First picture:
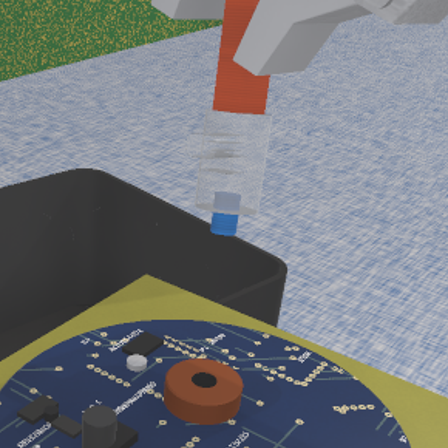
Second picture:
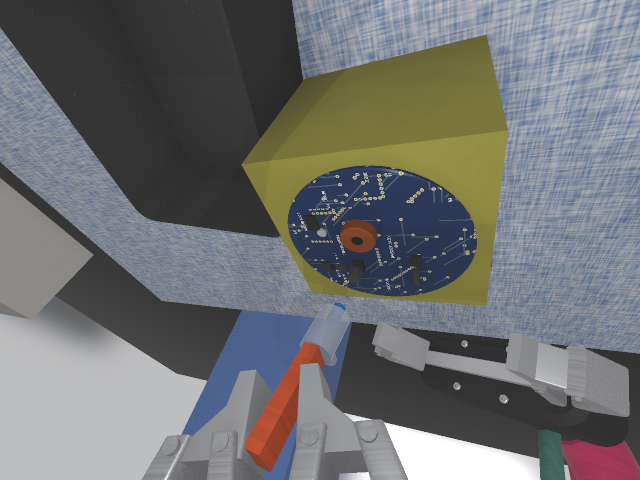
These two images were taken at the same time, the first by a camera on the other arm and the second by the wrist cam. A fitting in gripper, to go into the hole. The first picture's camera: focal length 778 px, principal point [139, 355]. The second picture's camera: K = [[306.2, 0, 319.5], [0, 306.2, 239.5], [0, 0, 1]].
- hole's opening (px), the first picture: [204, 380]
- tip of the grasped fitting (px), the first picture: [223, 232]
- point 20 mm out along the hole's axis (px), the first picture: [213, 306]
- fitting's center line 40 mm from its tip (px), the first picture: [250, 21]
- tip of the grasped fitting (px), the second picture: [340, 306]
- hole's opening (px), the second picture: [357, 241]
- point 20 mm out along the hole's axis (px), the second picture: [348, 273]
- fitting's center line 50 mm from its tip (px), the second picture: [276, 423]
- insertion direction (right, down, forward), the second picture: [0.27, -0.73, 0.62]
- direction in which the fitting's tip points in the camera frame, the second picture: [0.43, -0.56, 0.71]
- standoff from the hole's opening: 37.6 mm
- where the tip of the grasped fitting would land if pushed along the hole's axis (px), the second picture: [357, 241]
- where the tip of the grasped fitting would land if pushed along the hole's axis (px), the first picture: [203, 380]
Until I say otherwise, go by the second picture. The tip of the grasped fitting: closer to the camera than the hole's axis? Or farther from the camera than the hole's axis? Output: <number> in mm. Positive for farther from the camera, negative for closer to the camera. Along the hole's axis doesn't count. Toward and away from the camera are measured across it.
0.1
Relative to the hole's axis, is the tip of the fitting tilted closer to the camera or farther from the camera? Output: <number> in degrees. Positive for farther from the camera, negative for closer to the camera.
9
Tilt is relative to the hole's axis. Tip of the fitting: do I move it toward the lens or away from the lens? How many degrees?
Toward the lens, 9°
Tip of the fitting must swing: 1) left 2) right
1
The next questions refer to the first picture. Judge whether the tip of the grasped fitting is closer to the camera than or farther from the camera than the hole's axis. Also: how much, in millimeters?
closer, 0.1 mm
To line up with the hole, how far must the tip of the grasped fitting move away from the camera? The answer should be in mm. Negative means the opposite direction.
0.1
